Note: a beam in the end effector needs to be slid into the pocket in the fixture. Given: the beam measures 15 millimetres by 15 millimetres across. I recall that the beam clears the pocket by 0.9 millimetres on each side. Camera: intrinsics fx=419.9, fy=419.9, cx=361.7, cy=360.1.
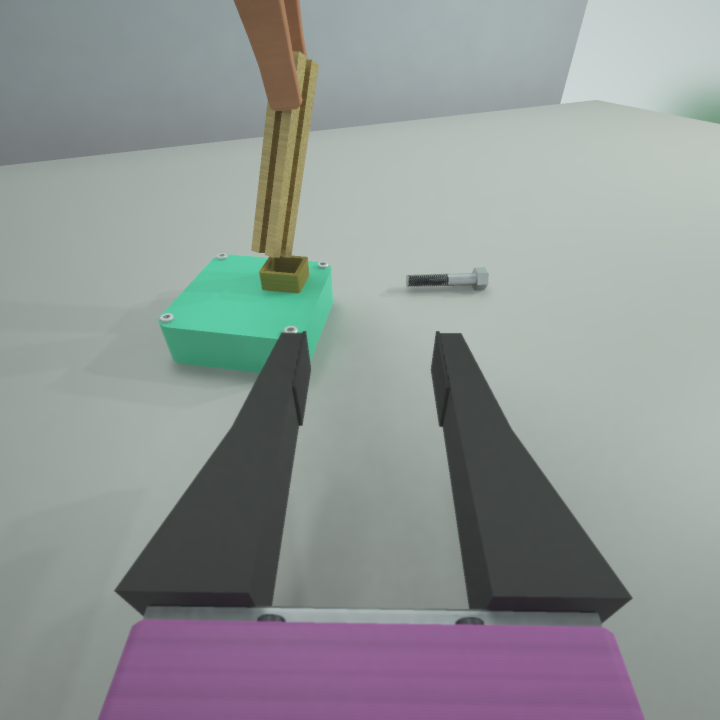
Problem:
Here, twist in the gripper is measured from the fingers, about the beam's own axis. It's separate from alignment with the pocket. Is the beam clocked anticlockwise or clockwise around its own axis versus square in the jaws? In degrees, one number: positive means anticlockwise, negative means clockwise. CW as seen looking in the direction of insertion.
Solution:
-33

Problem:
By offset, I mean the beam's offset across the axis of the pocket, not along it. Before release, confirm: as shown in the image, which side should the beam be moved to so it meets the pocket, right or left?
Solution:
Right

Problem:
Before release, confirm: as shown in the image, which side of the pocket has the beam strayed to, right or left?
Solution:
Left

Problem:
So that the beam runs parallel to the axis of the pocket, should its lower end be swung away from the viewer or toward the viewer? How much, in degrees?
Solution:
17° away

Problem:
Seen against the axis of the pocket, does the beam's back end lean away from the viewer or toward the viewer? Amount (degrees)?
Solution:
17° away

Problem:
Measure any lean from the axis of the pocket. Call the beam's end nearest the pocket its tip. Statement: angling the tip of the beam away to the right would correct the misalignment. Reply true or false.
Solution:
true

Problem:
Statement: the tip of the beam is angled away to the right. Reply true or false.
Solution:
false

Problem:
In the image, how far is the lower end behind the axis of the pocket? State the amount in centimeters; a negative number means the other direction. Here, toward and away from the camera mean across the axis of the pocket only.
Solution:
0.47

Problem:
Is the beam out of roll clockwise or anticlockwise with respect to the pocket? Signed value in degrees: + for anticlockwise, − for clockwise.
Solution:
-23
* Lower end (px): [271, 254]
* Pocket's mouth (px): [284, 264]
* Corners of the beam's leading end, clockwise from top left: [251, 250], [270, 250], [291, 257], [272, 257]
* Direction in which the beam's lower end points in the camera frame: [-0.20, 0.91, 0.35]
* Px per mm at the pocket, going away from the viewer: 0.9
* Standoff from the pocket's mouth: 0.44 cm
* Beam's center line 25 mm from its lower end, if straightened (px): [264, 207]
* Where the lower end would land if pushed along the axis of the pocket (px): [272, 261]
